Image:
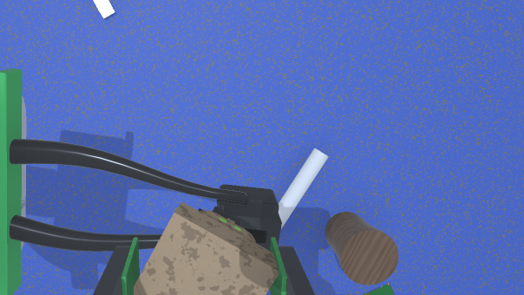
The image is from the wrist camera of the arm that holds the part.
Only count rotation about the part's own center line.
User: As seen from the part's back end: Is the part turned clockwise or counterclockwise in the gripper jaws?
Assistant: clockwise
